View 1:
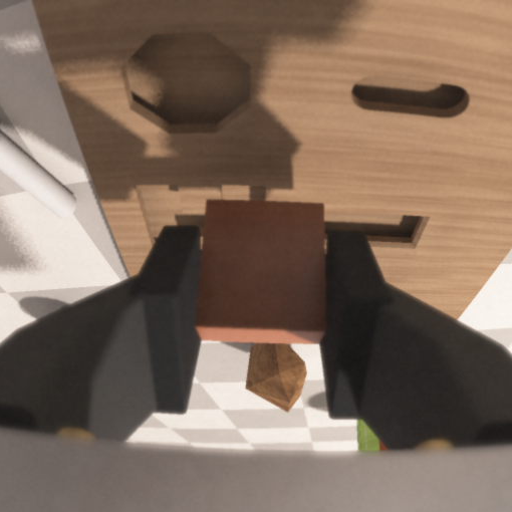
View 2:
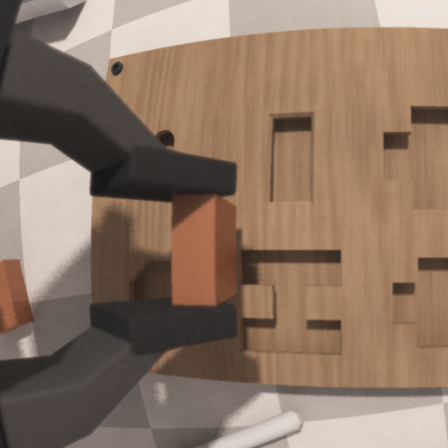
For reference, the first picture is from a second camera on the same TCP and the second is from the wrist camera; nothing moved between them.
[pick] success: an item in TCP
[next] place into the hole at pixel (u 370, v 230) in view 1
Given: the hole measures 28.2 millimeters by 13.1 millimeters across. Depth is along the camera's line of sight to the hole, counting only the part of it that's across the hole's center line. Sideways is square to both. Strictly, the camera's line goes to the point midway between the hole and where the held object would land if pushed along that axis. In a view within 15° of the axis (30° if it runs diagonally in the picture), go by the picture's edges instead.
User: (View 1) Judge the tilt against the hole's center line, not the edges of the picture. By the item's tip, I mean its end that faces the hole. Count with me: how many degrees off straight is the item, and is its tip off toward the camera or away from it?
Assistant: 10 degrees, toward the camera.

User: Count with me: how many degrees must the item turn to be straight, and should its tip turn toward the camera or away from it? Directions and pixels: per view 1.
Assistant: 10 degrees, away from the camera.

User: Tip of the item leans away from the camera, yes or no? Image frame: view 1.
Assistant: No

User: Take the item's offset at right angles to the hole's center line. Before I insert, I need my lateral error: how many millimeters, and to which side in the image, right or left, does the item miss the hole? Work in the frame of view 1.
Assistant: 26.2 mm, left

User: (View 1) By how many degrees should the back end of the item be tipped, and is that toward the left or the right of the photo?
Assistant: 2°, toward the right.

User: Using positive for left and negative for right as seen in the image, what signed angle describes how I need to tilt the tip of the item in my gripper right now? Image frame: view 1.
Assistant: 2°

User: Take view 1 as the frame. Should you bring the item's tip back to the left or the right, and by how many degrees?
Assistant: The left, 2°

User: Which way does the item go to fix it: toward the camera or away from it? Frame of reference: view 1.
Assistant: Away from the camera, 23.6 mm.
